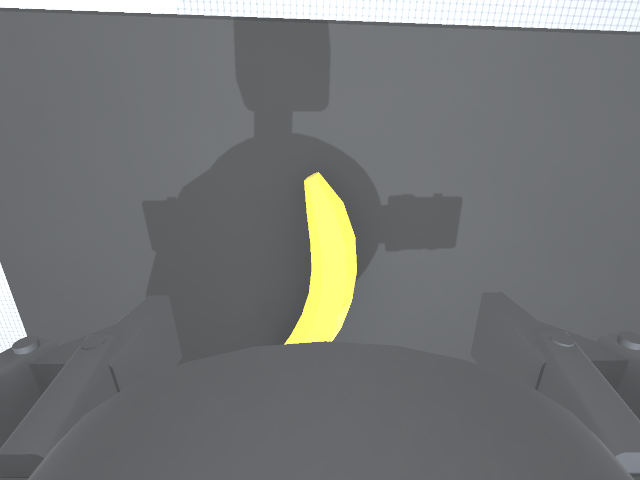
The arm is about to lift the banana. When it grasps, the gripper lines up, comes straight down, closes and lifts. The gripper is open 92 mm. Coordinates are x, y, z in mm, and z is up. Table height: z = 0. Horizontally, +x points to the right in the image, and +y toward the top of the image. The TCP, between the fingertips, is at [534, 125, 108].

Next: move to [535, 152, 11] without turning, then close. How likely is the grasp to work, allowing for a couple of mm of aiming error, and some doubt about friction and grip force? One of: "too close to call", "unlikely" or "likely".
unlikely
